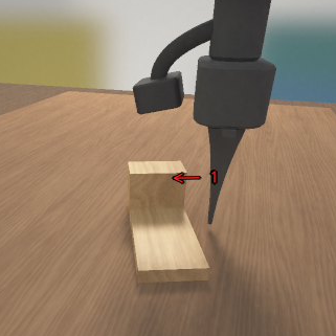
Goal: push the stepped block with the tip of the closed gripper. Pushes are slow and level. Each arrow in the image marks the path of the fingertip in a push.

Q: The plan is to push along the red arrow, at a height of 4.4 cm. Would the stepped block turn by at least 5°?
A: Yes.
